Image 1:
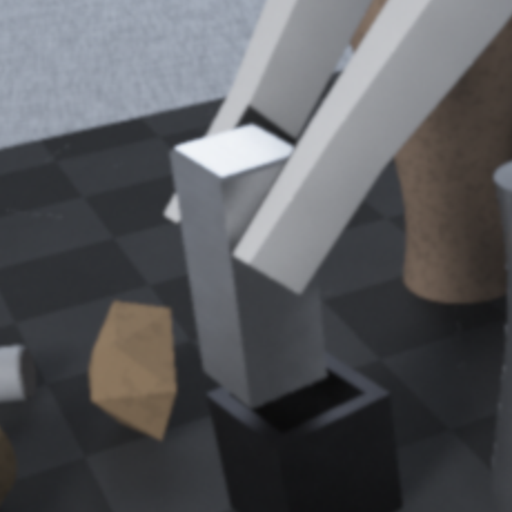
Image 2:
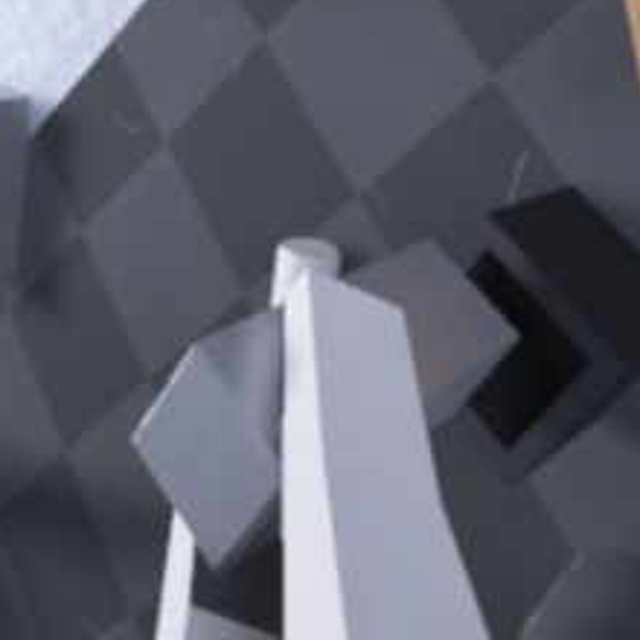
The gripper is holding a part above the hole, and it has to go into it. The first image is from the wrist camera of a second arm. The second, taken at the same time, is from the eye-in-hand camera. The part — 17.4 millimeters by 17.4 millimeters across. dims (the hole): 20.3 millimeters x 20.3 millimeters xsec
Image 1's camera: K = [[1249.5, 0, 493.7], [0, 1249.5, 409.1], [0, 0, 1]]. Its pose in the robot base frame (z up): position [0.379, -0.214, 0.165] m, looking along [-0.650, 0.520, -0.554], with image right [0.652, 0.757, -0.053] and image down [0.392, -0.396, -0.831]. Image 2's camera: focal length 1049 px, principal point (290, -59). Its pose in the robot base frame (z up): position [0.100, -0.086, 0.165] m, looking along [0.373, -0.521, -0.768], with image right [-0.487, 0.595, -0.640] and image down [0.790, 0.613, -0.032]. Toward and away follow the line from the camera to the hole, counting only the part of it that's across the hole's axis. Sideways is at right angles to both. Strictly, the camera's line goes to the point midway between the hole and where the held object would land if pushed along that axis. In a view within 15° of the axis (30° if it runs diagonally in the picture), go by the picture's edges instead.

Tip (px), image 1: (265, 376)
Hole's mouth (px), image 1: (297, 393)
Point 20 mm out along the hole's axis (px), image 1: (282, 307)
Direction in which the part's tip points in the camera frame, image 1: [0.00, 0.82, 0.57]
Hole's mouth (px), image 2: (497, 348)
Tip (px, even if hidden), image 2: (444, 324)
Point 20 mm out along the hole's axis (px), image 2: (421, 390)
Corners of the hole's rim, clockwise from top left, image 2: (487, 245), (592, 361), (507, 453), (413, 337)
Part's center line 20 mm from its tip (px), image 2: (359, 372)
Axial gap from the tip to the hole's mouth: 6.7 mm
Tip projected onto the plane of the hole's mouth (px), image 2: (468, 313)
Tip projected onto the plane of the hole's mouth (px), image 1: (270, 405)
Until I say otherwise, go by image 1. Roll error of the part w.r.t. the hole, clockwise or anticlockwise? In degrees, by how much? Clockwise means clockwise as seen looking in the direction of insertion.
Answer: 0°
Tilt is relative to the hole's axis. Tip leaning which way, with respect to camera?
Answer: Away from the camera.
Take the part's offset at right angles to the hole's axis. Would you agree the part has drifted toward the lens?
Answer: Yes
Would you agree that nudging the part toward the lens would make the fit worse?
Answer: Yes
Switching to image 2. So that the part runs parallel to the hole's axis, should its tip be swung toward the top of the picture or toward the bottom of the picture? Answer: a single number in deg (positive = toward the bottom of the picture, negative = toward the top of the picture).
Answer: 2
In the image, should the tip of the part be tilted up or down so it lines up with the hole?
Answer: down
